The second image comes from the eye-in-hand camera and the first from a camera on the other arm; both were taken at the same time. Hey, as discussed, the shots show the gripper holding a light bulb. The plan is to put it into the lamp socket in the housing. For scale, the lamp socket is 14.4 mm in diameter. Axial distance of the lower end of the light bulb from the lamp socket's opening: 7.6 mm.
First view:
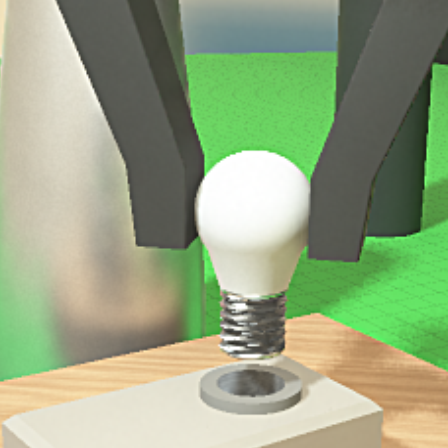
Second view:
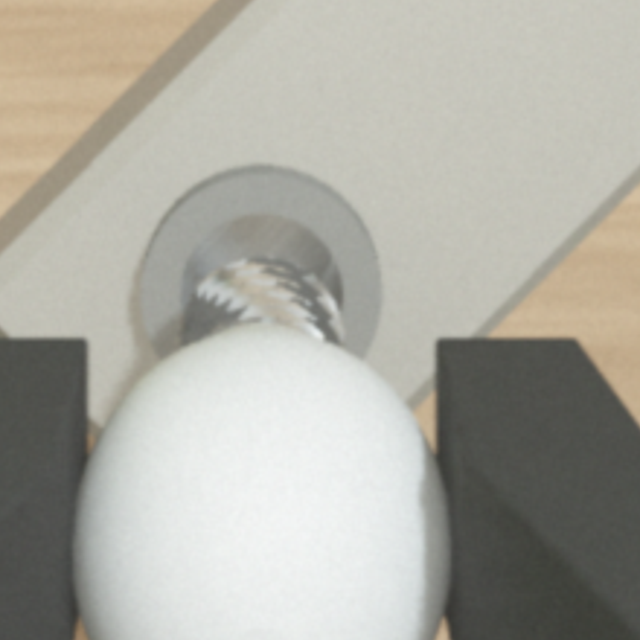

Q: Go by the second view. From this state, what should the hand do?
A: It's lined up and straight, so push it straight in.
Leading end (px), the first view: (252, 349)
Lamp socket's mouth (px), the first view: (251, 382)
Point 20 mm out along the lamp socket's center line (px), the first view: (253, 292)
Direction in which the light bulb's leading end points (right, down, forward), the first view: [-0.04, 0.96, 0.28]
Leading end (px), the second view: (260, 333)
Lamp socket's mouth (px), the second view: (261, 295)
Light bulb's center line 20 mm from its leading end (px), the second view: (261, 459)
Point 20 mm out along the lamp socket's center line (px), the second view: (261, 405)
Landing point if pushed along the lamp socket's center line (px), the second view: (260, 296)
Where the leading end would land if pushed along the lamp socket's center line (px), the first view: (251, 382)
